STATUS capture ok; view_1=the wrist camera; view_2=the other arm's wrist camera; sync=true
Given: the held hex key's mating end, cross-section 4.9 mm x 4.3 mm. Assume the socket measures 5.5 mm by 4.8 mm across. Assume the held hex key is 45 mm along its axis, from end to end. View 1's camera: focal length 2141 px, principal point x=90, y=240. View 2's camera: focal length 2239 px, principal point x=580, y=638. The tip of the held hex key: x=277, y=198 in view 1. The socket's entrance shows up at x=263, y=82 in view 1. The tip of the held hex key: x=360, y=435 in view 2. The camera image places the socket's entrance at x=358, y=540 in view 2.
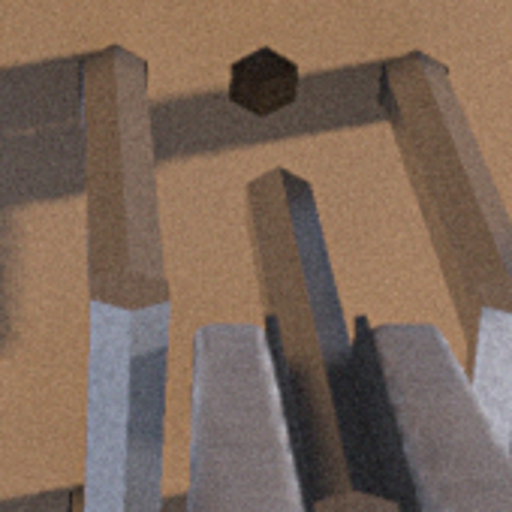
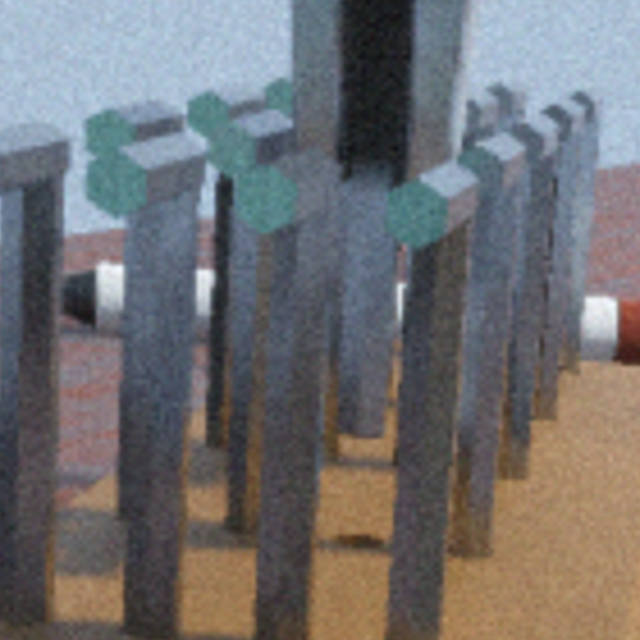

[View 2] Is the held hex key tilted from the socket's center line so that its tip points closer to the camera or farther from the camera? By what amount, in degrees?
1° closer
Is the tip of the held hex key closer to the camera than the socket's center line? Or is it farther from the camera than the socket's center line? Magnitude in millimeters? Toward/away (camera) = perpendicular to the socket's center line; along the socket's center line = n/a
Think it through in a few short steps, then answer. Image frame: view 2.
View 2: tip at x=360, y=435, socket at x=358, y=540
View 1: tip at x=277, y=198, socket at x=263, y=82
Let g be the gap along the axis, d the offset away from view 2's camera, and s the offset to the right in view 2
s ≈ -0.4 mm
In view 2 it looks 9.7 mm out along the axis: 0.97 g + 0.25 d = 9.7
In view 1 it looks 7.7 mm out along the axis: 0.38 g - 0.92 d + 0.1 s = 7.7
Solving: g = 11.0 mm, d = -3.9 mm
=> 3.9 mm closer
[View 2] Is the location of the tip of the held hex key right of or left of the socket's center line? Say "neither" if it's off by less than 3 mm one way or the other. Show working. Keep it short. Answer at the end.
Tip at x=360, y=435, socket at x=358, y=540
Gap along the axis ≈ 11.0 mm
Pushed straight in, it lands at x=353, y=550
Its miss has a component of 4.1 px left
Scale that way ≈ 10.62 px/mm
Offset = 4.1 / 10.62 = 0.4 mm
=> neither
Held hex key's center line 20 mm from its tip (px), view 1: x=307, y=340
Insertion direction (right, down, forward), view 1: [-0.01, -0.44, 0.90]
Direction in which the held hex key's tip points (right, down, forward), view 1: [-0.01, -0.43, 0.90]
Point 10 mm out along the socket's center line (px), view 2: x=364, y=438
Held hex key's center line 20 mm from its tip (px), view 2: x=374, y=216
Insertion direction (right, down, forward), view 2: [-0.09, 0.95, 0.28]
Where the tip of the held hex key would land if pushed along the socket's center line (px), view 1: x=263, y=132
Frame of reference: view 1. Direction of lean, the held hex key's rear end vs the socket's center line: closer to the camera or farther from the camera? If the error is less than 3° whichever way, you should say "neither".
neither
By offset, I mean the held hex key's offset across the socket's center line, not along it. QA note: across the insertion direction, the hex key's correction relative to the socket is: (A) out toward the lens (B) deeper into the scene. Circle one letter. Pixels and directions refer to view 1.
A
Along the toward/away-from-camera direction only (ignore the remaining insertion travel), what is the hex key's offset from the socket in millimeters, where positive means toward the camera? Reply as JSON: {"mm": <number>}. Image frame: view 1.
{"mm": -3.7}
